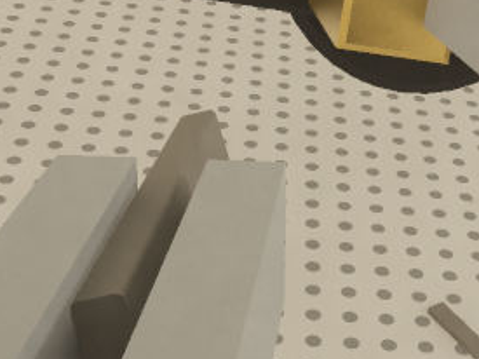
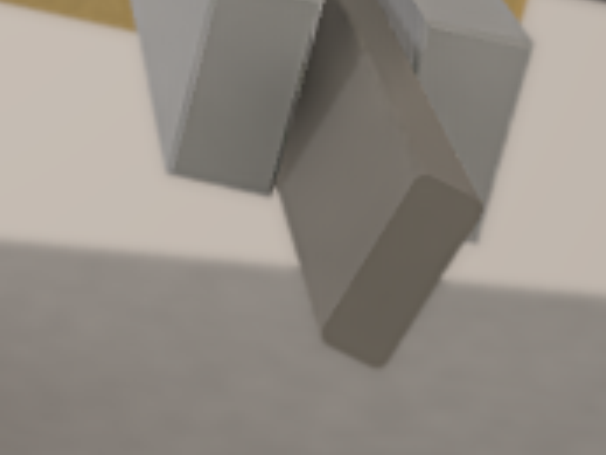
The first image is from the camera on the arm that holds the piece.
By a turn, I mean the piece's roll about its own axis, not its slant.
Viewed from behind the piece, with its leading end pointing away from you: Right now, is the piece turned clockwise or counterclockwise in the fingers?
counterclockwise
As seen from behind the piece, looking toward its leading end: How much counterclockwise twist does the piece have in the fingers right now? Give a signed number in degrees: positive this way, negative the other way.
15
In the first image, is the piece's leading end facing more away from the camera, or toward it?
away
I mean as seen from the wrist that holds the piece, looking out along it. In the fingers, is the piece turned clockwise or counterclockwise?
counterclockwise
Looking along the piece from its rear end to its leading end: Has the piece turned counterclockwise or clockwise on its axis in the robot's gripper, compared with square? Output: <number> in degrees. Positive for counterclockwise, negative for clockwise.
15
